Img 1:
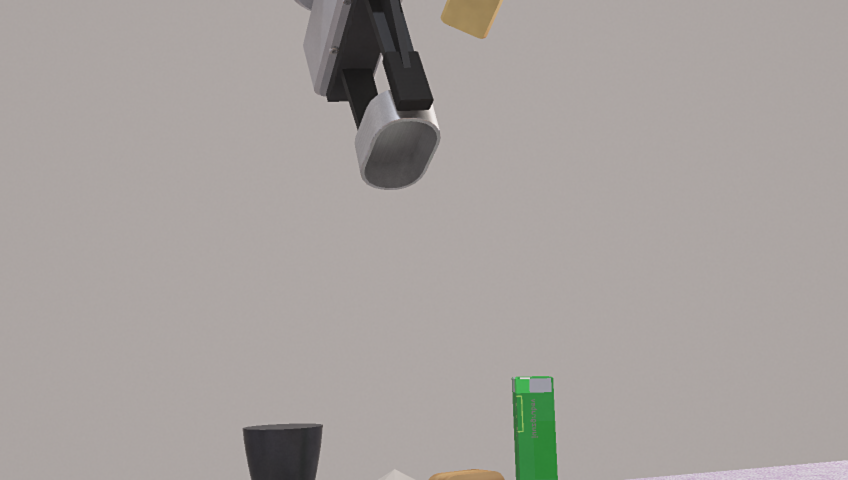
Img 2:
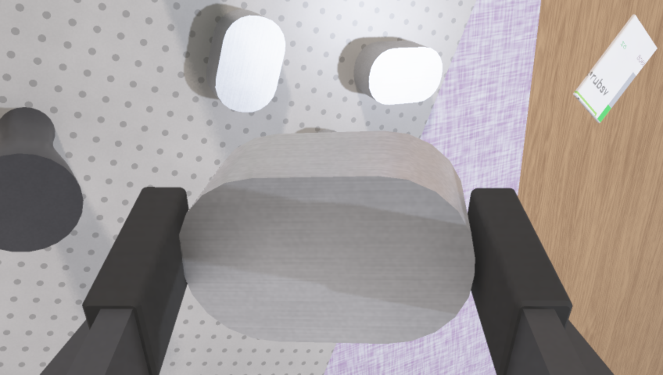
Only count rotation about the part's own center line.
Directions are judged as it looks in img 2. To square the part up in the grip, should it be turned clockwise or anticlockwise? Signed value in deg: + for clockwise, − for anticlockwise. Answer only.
5

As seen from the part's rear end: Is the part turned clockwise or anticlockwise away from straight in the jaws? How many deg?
5 deg anticlockwise

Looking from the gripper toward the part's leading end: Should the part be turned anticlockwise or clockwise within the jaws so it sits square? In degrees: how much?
5 deg clockwise
